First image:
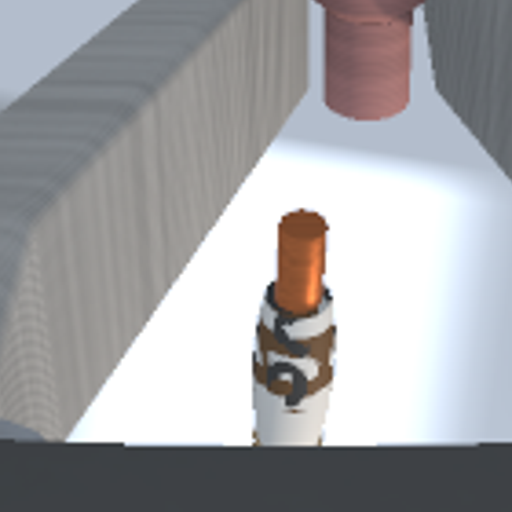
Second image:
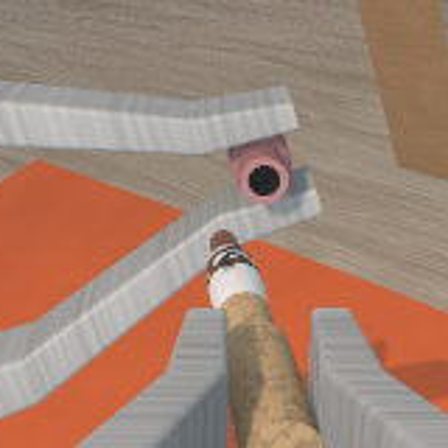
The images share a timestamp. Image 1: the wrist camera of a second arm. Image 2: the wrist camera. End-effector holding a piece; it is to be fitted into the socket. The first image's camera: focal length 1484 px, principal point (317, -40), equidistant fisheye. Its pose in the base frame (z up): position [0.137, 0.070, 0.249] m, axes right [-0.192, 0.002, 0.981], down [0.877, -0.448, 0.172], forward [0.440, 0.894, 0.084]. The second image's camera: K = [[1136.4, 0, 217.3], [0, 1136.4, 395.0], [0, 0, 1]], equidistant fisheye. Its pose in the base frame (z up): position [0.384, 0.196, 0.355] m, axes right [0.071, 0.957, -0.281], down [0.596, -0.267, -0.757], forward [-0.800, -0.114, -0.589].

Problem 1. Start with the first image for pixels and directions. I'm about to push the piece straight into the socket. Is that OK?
No. Swing the piece's back end 3° to the right and 4° nearer to the camera, pivoting on its leading end. Shift the piece 5.8 mm to the right and 9.4 mm further from the camera. Then guide it straight in.

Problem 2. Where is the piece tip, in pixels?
(303, 224)

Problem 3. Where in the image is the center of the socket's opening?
(366, 97)

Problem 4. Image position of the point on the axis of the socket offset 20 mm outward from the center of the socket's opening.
(362, 261)

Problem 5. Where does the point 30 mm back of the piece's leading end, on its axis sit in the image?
(288, 435)

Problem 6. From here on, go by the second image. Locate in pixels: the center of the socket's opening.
(264, 180)

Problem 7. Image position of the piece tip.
(223, 242)

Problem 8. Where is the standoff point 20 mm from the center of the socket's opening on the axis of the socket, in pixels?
(271, 215)

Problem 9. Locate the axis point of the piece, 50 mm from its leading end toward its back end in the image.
(262, 381)

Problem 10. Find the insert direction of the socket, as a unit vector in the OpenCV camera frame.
[-0.02, -0.44, 0.90]

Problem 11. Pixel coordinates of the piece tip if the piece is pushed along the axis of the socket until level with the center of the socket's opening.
(222, 227)

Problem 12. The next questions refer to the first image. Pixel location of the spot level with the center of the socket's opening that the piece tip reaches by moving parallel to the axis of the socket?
(303, 151)
